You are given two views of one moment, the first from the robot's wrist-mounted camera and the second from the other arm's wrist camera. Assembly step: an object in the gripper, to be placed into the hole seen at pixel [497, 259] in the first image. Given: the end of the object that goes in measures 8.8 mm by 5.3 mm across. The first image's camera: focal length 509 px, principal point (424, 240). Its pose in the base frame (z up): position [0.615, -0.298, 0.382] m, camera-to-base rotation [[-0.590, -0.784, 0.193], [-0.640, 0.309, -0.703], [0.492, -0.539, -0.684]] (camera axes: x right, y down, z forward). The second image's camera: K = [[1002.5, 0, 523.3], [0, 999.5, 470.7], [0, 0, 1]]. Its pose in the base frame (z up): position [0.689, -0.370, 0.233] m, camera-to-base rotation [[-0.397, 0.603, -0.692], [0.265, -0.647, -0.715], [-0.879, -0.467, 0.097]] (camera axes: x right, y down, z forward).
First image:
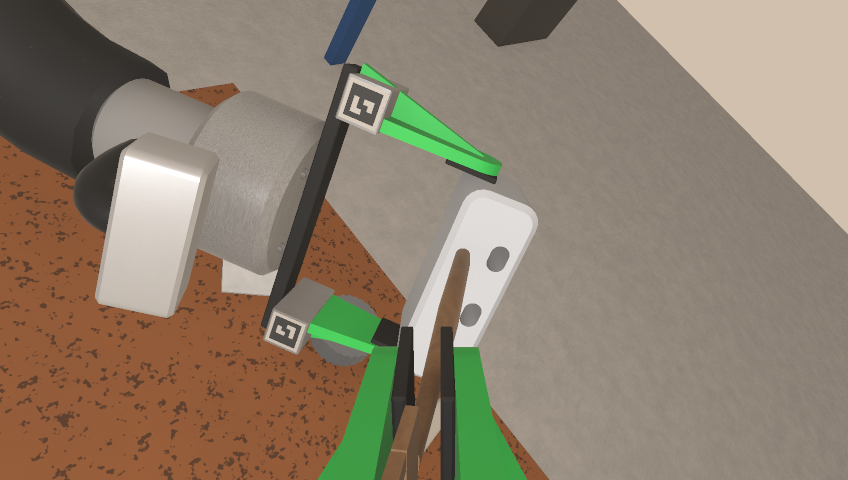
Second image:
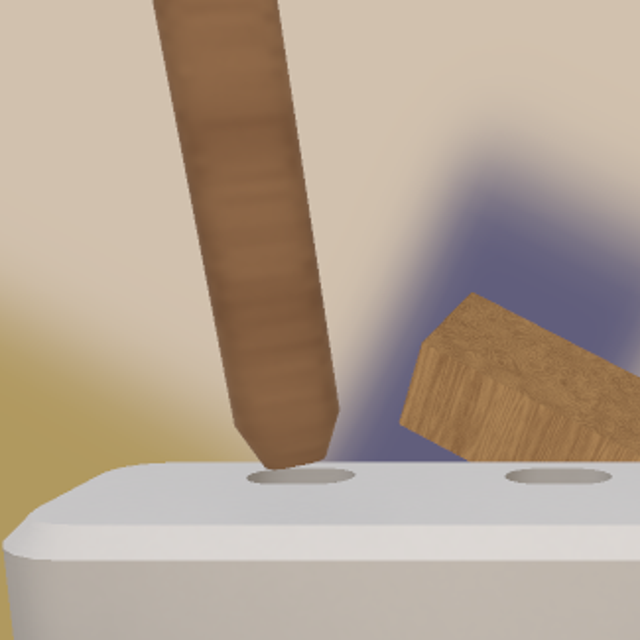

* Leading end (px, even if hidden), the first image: (463, 257)
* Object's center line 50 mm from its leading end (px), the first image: (451, 305)
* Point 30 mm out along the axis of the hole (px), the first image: (507, 295)
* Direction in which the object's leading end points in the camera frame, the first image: [0.14, -0.23, 0.96]
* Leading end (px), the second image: (295, 460)
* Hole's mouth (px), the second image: (301, 476)
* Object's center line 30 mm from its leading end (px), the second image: (231, 87)
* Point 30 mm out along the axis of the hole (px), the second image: (285, 161)
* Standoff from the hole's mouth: 4.3 mm
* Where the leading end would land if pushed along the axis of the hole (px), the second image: (297, 509)
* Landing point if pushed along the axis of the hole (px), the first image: (462, 252)

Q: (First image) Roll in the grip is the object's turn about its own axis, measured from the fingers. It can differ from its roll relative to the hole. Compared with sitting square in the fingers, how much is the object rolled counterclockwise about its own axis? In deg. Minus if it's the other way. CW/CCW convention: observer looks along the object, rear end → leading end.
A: -2

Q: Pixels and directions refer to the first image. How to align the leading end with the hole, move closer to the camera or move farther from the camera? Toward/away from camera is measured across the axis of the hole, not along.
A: Farther

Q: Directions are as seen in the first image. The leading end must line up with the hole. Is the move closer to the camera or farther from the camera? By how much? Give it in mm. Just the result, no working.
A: Farther, 5.2 mm

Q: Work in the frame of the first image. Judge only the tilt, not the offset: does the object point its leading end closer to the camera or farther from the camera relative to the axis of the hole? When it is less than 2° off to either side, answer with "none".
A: Farther

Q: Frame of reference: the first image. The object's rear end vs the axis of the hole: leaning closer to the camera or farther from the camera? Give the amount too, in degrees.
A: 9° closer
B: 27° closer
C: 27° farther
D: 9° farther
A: A

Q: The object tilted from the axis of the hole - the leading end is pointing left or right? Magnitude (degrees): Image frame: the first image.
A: Right, 5°

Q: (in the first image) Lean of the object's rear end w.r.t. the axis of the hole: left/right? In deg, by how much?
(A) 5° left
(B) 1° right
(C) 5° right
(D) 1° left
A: A

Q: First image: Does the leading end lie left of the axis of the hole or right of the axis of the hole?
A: Left

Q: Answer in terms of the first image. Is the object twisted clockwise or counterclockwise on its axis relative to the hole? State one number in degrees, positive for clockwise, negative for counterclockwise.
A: -21

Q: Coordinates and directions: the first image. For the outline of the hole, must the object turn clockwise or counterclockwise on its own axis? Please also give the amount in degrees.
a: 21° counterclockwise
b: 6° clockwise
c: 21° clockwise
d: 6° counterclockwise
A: c
